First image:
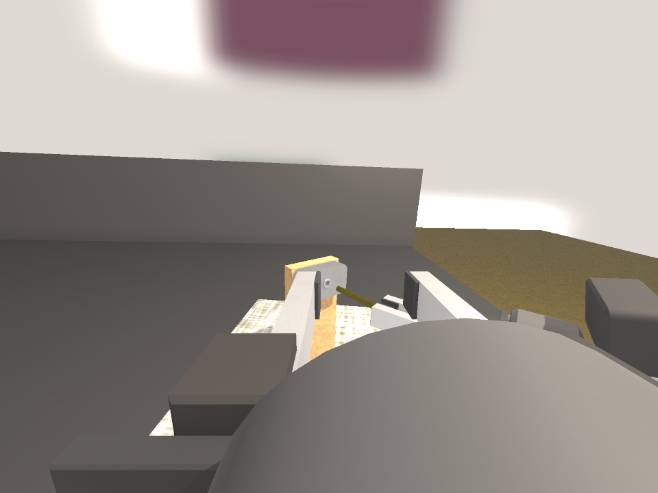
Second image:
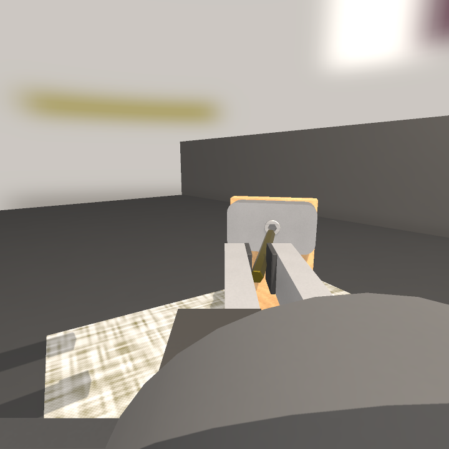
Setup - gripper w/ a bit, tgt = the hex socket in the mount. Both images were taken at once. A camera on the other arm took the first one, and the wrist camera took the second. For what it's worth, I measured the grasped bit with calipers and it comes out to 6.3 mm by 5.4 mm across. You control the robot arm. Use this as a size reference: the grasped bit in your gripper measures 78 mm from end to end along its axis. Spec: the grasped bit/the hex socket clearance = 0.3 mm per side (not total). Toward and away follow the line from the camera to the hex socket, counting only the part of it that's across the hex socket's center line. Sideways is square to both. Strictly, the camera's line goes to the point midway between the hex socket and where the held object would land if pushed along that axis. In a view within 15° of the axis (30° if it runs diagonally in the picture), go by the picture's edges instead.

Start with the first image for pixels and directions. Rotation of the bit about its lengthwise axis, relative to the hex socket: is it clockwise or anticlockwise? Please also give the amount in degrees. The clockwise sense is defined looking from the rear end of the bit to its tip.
Can't tell exactly from this view: probably between 5° clockwise and 24° anticlockwise. A closer look or another angle would help.
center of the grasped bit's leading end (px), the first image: (337, 288)
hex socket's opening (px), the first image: (327, 283)
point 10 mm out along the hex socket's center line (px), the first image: (333, 286)
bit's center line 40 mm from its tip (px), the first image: (364, 301)
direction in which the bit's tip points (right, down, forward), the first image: [-0.65, -0.24, 0.72]
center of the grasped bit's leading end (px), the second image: (270, 233)
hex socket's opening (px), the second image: (272, 228)
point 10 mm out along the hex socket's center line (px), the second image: (271, 231)
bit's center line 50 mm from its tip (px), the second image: (263, 256)
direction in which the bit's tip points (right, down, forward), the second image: [0.23, -0.21, 0.95]
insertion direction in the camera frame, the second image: [0.23, -0.21, 0.95]
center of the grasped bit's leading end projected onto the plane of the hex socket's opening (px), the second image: (272, 228)
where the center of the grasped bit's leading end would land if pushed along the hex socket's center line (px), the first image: (327, 283)
